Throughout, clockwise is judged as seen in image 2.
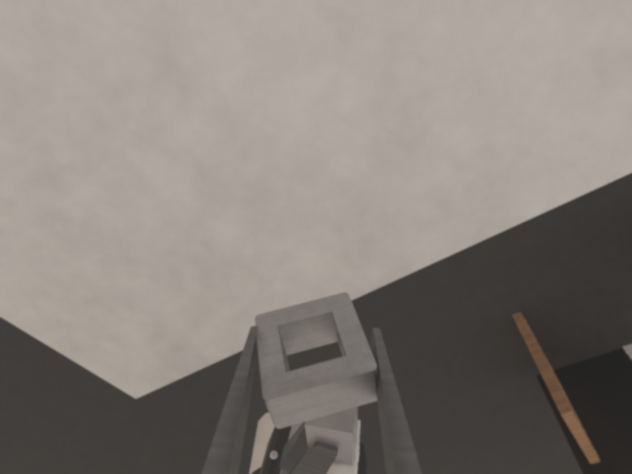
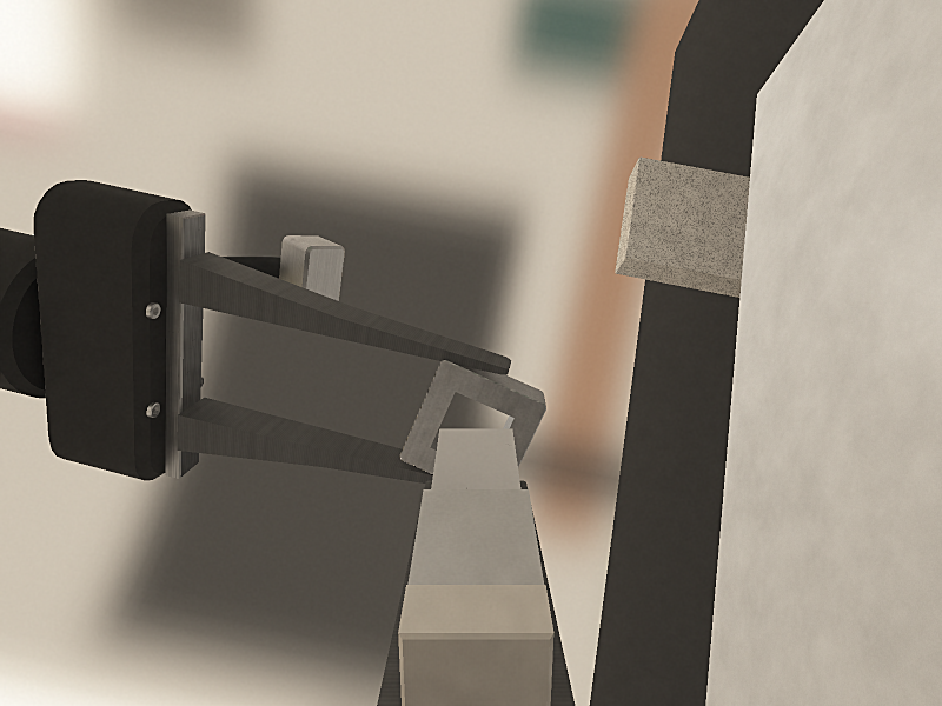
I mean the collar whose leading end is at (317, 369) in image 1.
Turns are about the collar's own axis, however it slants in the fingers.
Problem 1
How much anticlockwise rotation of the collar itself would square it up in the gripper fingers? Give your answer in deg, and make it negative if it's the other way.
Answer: 12
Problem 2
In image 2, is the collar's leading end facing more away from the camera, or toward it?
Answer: Toward
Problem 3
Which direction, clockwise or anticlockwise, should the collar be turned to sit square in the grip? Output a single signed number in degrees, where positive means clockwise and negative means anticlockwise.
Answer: -12
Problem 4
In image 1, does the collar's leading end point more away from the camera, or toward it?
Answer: Away
